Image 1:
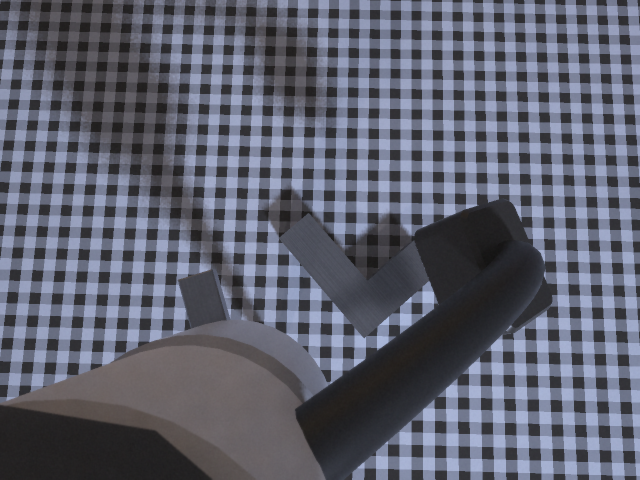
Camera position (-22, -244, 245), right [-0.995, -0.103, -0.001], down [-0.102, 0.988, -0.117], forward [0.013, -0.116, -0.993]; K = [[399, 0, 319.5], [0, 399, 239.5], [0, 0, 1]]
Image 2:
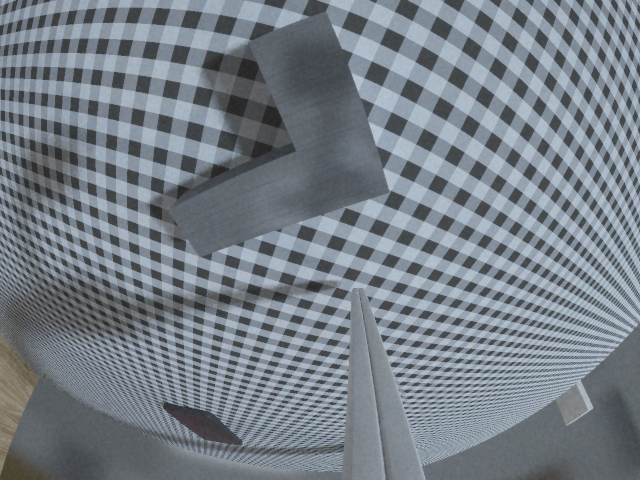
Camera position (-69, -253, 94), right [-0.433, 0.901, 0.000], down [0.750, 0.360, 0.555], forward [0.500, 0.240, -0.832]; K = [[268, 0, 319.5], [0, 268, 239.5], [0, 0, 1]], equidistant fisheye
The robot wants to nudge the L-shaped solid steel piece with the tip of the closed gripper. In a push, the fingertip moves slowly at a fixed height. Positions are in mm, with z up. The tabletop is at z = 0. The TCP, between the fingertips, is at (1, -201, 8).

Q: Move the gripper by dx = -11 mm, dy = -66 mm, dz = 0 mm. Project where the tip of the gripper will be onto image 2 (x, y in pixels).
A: (222, 217)

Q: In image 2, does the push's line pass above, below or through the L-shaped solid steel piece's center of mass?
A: Below it

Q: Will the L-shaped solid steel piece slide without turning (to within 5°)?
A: No
